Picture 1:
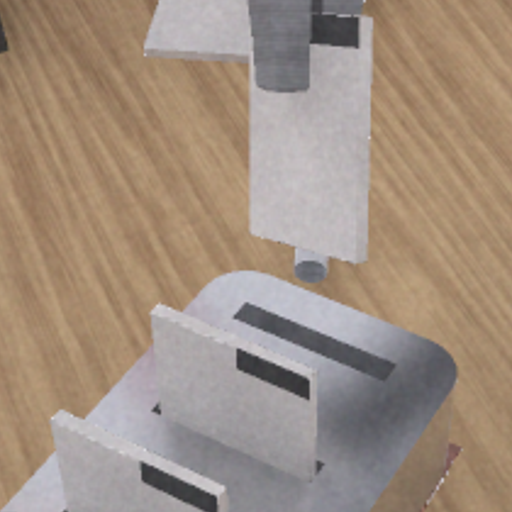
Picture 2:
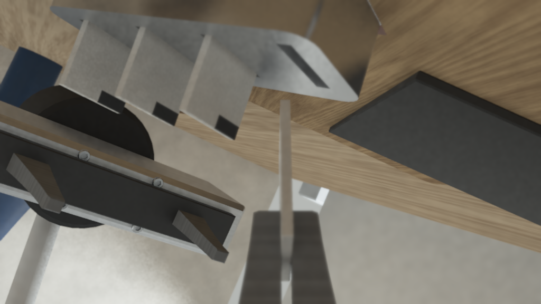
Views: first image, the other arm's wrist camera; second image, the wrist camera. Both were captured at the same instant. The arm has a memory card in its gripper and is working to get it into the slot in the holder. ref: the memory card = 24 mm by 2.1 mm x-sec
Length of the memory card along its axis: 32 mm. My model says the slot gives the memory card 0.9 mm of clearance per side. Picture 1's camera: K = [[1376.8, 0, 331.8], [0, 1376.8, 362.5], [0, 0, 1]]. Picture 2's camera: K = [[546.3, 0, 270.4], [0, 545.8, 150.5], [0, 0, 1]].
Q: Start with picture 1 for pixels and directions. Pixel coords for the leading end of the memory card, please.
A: [306, 248]
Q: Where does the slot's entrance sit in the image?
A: [313, 340]
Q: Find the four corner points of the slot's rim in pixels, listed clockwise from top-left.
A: [245, 301], [397, 364], [384, 381], [231, 317]
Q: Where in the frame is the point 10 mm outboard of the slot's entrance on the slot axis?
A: [314, 291]
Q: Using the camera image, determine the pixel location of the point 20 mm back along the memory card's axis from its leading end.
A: [307, 103]
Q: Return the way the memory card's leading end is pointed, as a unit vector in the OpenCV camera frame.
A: [-0.02, 0.96, 0.29]
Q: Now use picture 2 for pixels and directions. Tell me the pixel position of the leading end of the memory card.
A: [284, 131]
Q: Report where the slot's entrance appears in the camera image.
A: [305, 67]
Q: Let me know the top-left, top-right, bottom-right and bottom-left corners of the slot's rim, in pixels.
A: [275, 43], [291, 45], [330, 88], [316, 86]
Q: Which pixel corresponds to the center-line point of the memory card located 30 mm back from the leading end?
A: [285, 251]
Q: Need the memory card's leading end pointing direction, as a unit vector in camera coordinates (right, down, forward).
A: [0.00, -0.84, 0.55]
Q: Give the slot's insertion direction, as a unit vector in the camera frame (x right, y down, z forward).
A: [0.30, -0.94, 0.15]
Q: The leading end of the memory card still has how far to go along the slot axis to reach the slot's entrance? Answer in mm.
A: 16.9 mm
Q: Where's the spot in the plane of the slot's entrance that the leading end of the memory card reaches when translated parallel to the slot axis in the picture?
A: [305, 65]
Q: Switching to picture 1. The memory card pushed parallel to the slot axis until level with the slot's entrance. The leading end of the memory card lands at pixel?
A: [305, 332]
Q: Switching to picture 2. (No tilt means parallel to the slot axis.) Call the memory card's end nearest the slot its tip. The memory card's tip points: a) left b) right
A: a
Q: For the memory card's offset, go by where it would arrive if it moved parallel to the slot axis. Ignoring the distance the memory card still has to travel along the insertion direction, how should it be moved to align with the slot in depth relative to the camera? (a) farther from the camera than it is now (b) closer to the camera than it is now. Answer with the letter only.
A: a
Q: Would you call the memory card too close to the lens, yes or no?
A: Yes
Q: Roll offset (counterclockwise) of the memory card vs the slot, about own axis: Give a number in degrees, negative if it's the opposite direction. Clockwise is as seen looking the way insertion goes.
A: -22.7
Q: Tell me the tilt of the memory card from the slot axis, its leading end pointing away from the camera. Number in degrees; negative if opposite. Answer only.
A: 25.9
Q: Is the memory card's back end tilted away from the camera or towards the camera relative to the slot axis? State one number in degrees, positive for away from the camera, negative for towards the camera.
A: -25.9
